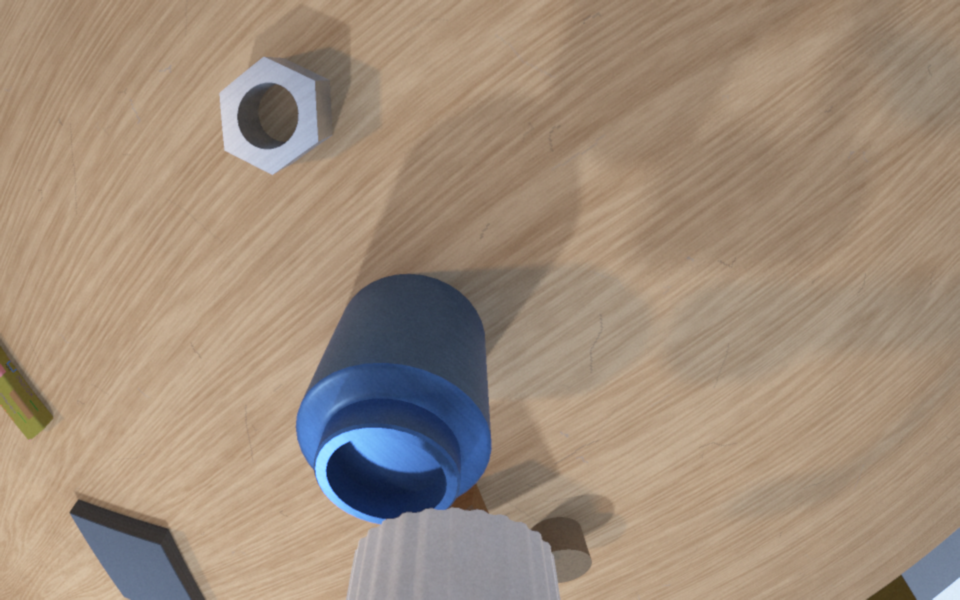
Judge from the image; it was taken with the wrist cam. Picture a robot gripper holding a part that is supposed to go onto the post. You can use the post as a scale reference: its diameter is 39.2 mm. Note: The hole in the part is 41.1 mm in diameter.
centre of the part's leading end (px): (454, 569)
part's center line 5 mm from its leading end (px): (453, 587)
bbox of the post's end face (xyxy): [315, 427, 457, 525]
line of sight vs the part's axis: 56.9 degrees
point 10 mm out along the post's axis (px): (380, 510)
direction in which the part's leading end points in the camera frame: [-0.03, -0.43, 0.90]
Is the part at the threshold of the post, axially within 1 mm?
no
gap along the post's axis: 24.9 mm
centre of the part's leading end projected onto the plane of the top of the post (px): (455, 491)
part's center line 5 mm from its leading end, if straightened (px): (453, 587)
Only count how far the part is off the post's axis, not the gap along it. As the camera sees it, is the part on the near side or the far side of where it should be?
the far side
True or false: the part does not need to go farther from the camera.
True
